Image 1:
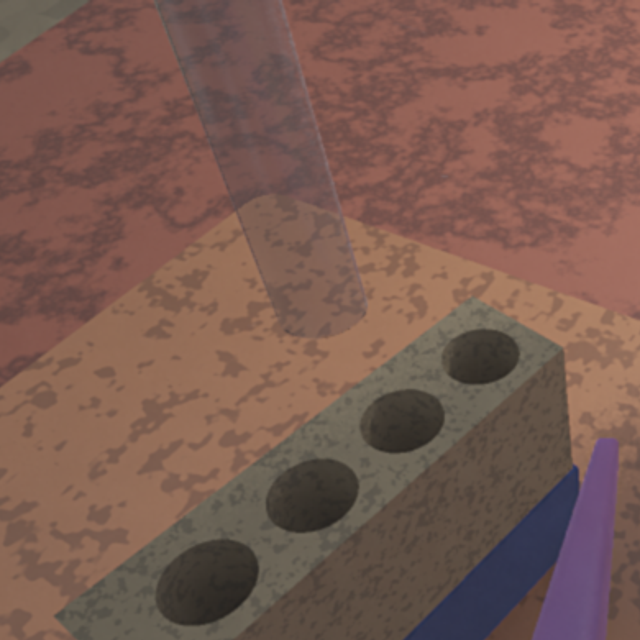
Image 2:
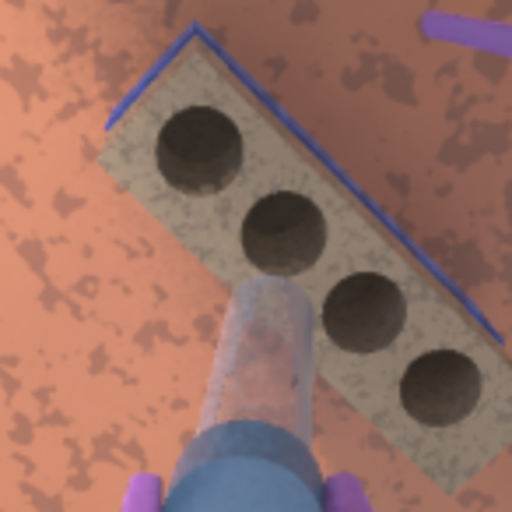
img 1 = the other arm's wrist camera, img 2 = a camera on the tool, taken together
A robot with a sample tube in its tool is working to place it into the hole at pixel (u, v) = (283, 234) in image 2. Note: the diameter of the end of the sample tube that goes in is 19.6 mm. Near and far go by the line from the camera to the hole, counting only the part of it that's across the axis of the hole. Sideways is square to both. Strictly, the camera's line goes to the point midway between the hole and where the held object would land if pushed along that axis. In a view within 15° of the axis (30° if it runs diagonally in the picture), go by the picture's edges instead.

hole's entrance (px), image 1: (402, 420)
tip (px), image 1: (324, 314)
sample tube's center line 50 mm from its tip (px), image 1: (252, 98)
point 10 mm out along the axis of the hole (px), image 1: (394, 394)
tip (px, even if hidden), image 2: (269, 316)
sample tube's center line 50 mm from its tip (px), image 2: (260, 391)
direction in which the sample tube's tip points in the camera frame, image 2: [0.09, -0.38, 0.92]
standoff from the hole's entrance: 33.3 mm
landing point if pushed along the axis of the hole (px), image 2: (262, 278)
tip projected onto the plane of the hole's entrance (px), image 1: (360, 409)

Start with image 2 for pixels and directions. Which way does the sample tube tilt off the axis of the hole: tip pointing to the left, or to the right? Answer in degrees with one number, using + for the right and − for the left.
5

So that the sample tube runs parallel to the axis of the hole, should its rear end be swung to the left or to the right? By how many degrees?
right, 5°

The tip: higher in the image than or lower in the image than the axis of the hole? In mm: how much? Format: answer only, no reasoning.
lower, 11.0 mm

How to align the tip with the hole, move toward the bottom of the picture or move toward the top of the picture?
up
